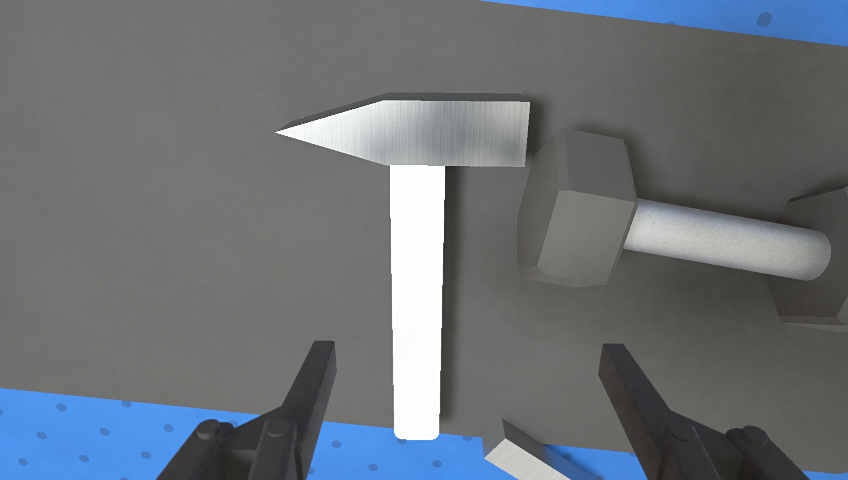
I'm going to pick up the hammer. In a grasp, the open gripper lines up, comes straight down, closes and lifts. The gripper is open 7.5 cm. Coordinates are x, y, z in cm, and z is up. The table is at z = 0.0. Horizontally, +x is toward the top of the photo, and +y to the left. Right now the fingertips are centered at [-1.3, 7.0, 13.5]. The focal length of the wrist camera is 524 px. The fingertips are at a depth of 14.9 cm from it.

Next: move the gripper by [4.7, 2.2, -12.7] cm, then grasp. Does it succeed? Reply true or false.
false
